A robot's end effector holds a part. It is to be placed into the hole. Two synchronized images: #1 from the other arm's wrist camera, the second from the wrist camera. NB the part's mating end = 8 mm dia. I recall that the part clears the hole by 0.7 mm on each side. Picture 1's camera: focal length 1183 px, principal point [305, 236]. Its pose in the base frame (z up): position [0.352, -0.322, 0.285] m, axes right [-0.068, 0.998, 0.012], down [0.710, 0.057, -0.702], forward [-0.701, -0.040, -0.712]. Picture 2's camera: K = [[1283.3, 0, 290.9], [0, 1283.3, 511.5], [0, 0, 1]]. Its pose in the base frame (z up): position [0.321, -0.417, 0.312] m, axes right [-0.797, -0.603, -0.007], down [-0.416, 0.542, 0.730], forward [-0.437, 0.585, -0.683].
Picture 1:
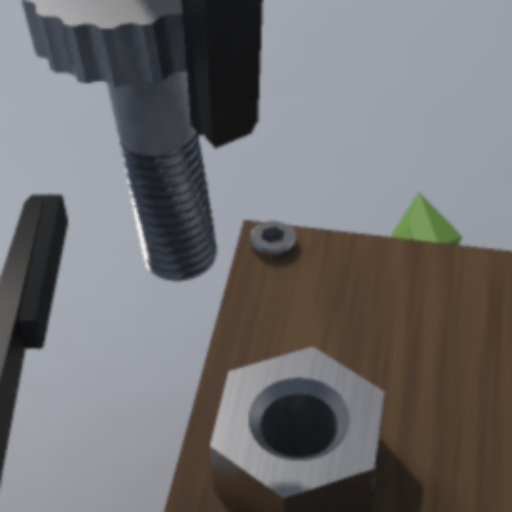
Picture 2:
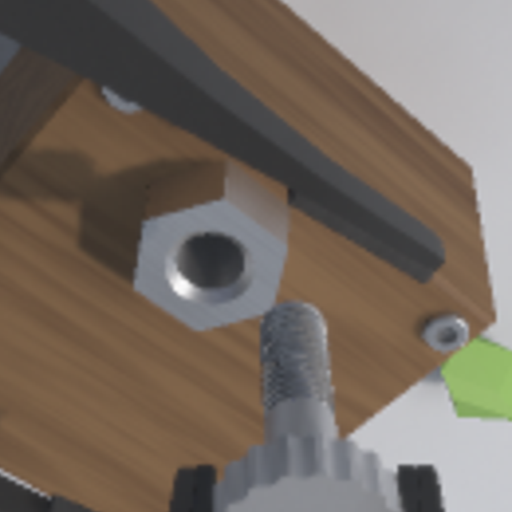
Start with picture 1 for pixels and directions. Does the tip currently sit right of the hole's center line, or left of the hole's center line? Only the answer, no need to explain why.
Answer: Left
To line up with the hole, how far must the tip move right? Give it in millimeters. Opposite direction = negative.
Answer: 12.5
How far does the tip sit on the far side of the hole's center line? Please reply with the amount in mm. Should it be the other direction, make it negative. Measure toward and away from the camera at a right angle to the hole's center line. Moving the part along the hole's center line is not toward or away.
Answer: 5.8
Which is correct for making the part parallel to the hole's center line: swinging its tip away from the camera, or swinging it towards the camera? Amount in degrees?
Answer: 1 degree away
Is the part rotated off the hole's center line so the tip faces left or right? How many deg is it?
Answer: 4 degrees right
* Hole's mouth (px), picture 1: [299, 418]
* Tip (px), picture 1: [181, 256]
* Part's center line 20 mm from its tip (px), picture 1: [154, 112]
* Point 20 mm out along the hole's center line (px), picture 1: [300, 307]
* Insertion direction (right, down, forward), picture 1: [-0.01, 0.70, 0.71]
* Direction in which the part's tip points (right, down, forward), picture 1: [0.06, 0.71, 0.70]
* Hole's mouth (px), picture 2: [209, 268]
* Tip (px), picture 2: [292, 326]
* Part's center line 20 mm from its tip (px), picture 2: [300, 437]
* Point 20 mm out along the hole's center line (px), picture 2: [201, 365]
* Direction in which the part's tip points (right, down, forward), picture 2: [-0.04, -0.69, 0.72]
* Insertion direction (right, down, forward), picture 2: [0.01, -0.73, 0.68]
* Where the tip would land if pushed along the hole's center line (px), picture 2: [293, 217]
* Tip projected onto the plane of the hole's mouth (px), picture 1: [193, 384]
